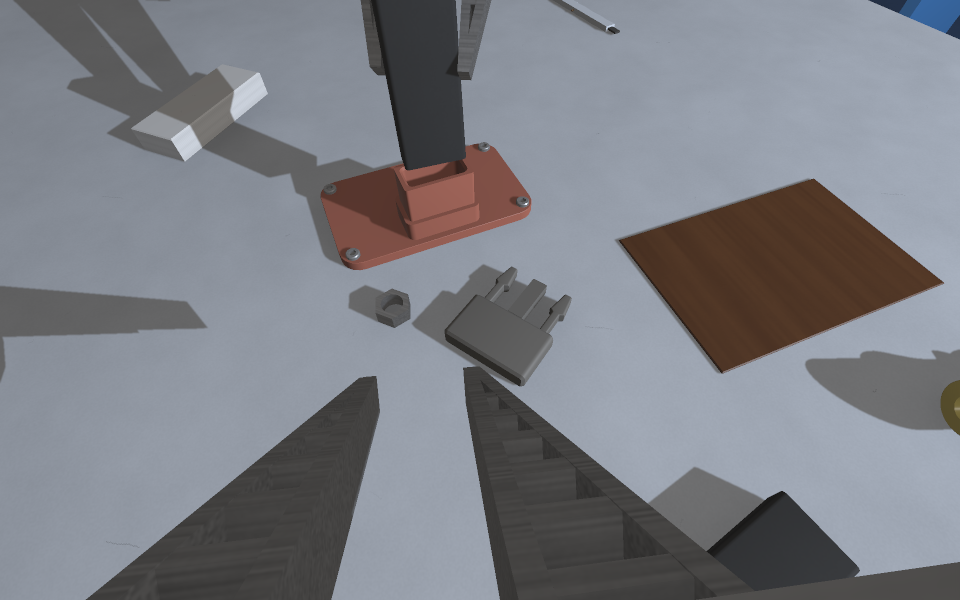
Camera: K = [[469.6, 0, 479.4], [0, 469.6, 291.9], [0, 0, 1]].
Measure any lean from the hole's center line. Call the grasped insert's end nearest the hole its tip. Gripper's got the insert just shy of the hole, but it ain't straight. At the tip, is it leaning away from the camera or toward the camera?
Toward

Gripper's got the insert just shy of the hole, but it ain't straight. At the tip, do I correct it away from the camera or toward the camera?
Away

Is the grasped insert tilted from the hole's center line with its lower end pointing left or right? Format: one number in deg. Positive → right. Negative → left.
+1

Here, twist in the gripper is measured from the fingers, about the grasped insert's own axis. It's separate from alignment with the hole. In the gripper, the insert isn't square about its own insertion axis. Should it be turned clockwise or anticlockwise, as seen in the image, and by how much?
clockwise, 23°

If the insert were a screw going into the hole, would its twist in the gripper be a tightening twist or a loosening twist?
It would be a loosening twist of 23 degrees.

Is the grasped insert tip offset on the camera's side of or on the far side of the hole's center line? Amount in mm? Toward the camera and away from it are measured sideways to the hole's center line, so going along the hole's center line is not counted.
camera's side, 3.5 mm

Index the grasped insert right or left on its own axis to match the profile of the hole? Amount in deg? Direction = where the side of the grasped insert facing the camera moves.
right, 6°

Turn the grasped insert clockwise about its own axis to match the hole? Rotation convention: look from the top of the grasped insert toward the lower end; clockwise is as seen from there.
no

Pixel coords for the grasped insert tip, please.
[433, 156]

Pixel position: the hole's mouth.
[433, 169]

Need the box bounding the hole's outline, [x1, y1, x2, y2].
[400, 154, 466, 186]

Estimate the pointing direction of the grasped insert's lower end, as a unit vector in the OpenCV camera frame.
[0.03, 0.63, 0.78]

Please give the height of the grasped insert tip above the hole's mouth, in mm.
9.0 mm

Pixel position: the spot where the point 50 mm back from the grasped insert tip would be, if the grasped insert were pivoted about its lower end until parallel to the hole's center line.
[418, 22]
